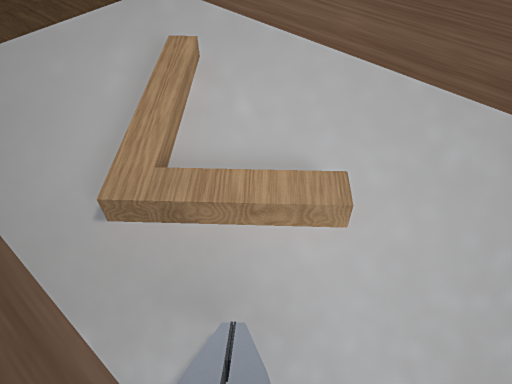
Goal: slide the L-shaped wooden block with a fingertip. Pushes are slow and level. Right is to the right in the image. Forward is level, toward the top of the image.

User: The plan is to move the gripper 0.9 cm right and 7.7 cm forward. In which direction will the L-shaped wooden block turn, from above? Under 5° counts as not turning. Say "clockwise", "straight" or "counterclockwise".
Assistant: counterclockwise
